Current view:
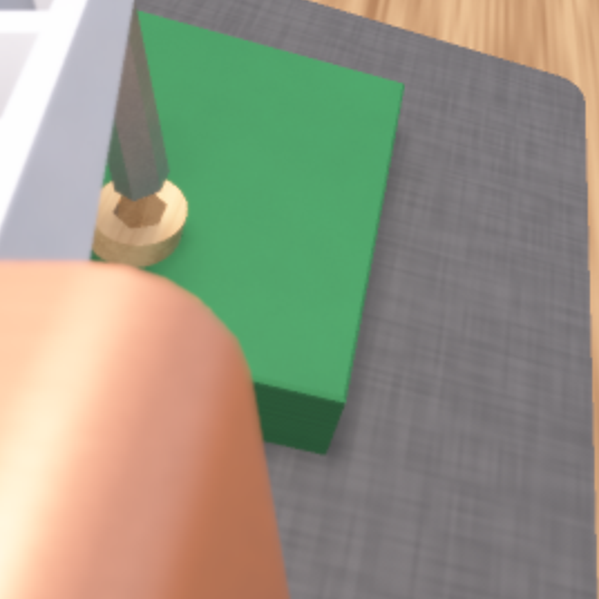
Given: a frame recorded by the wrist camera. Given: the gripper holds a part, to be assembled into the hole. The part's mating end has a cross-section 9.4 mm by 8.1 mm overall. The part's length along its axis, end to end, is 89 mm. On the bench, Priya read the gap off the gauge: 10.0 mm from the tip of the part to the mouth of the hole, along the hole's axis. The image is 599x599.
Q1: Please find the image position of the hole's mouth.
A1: (140, 208)
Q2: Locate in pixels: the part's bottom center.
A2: (142, 183)
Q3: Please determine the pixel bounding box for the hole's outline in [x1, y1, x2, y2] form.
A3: [113, 189, 166, 228]
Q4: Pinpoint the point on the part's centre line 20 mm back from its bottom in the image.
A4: (123, 93)
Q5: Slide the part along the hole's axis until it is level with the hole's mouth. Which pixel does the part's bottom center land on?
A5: (133, 224)
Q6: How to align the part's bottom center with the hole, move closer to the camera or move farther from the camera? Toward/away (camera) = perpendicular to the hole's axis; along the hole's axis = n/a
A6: Farther
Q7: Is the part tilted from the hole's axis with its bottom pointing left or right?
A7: Right
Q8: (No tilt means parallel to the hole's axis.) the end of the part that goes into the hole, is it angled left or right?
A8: right
